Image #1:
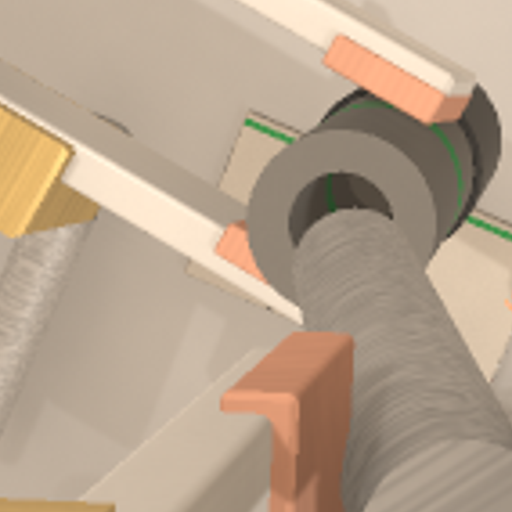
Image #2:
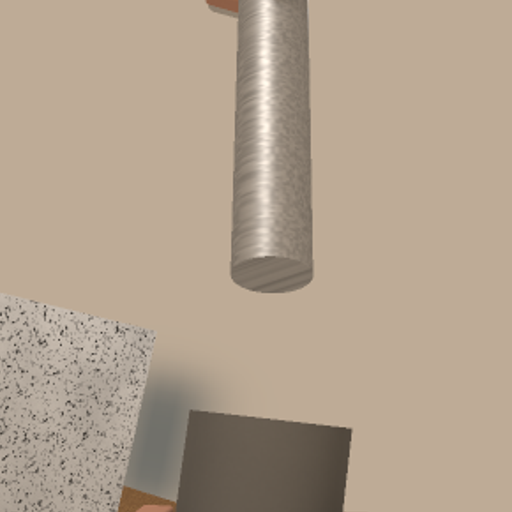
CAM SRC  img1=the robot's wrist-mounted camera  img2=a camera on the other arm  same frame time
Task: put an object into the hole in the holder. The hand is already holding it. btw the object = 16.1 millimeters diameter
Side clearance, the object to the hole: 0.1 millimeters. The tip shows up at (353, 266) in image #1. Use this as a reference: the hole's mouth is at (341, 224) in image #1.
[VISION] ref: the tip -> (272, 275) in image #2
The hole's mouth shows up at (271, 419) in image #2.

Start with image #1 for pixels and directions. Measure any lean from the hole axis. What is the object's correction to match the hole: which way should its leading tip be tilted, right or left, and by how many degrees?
Right, 17 degrees
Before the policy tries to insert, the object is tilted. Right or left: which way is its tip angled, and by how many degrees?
Left, 17 degrees
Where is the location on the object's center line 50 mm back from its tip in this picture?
(397, 380)
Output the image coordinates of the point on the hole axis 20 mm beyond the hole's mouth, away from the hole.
(310, 255)
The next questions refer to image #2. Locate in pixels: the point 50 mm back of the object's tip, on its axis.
(273, 73)
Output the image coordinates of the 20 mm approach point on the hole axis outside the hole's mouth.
(285, 311)
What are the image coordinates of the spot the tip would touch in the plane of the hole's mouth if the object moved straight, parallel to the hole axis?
(253, 417)
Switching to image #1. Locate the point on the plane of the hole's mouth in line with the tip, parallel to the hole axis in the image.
(390, 221)
